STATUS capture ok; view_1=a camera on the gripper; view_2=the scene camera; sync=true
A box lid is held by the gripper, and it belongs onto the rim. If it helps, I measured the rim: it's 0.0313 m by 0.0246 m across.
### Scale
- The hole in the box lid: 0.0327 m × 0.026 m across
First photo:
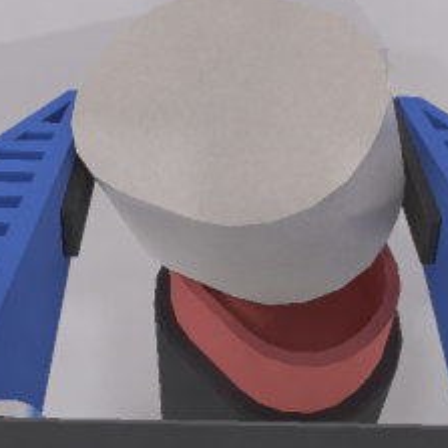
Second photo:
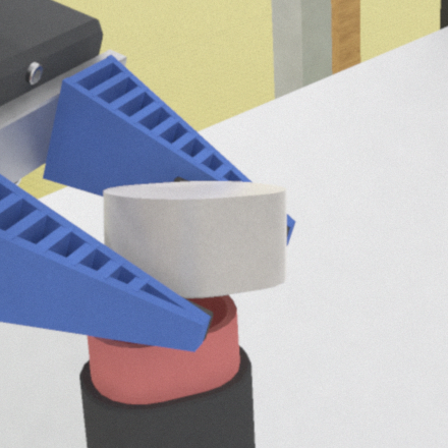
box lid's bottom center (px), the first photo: [259, 182]
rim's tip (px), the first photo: [283, 256]
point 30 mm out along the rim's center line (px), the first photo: [303, 102]
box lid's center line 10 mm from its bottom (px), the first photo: [241, 138]
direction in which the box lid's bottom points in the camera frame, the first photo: [0.26, 0.63, 0.73]
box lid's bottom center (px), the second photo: [195, 281]
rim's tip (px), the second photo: [161, 313]
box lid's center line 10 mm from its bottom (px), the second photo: [195, 232]
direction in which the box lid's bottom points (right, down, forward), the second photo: [0.00, 1.00, 0.06]
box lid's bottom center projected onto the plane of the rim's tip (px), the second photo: [197, 311]
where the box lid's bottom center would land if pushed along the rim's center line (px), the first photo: [256, 213]

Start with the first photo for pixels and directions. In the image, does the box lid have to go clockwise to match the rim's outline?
Yes.

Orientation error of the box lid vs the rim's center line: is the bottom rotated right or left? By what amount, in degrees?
15.3° right

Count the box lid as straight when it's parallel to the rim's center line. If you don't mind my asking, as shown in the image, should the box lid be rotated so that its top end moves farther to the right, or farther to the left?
Its top end should move 15.3° farther to the right.

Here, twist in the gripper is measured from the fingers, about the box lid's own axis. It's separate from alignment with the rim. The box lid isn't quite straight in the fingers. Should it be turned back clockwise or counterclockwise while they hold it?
It should be turned back counterclockwise, 28.8 degrees.

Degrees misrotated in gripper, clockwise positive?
+28.8°

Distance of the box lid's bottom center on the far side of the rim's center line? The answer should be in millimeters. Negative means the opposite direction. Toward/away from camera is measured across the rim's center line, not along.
6.4

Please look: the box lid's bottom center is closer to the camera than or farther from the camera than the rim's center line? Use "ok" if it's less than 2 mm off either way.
farther

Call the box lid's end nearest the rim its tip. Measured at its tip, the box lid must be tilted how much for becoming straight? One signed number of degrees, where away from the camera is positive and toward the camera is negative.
-6.3°

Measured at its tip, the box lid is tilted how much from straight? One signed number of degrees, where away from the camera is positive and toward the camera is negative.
+6.3°
